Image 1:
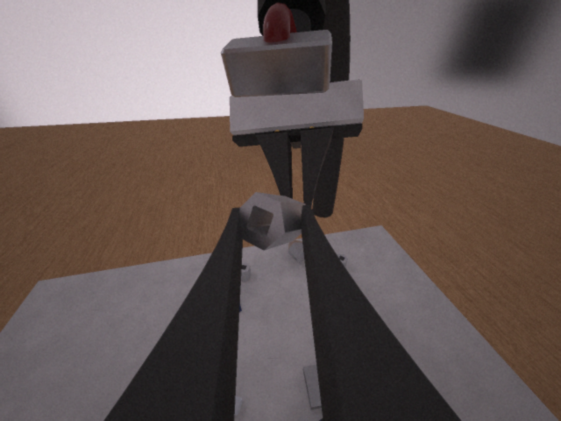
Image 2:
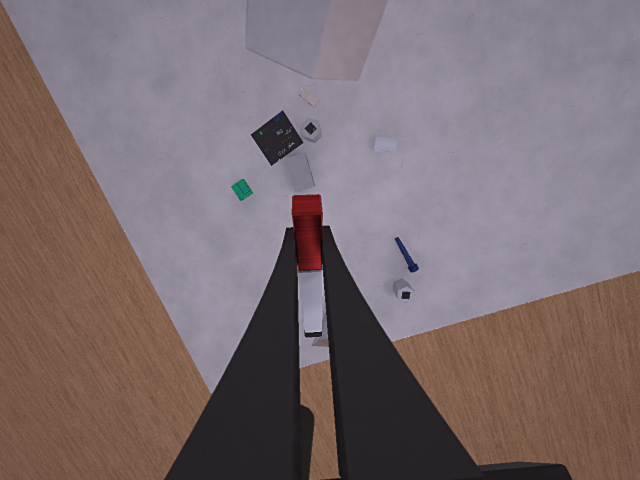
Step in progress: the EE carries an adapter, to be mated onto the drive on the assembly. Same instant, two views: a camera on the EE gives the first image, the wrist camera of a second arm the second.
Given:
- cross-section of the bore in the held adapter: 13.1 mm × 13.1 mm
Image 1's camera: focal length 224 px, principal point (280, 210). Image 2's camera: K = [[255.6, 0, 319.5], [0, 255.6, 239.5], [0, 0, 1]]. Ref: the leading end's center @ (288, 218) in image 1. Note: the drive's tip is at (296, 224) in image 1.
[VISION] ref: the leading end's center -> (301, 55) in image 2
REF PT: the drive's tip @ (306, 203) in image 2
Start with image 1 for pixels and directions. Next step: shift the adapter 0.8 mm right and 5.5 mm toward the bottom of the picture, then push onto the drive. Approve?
Not yet. Swing the adapter's tail end 17° right, pivoting on its leading end. Roll it 23° counterclockwise, as seen from its tail end. Then make that move, and guide it straight on.
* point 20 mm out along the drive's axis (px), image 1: (294, 225)
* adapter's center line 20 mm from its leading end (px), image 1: (275, 219)
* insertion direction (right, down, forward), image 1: [0.15, 0.03, 0.99]
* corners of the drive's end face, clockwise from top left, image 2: (293, 195), (318, 194), (320, 211), (293, 212)
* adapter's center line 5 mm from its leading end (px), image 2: (306, 30)
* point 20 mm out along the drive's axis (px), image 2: (304, 161)
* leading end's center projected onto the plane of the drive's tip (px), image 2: (308, 212)
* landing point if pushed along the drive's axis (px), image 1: (295, 218)
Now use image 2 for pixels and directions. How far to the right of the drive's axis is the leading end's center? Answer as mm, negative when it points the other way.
0.6
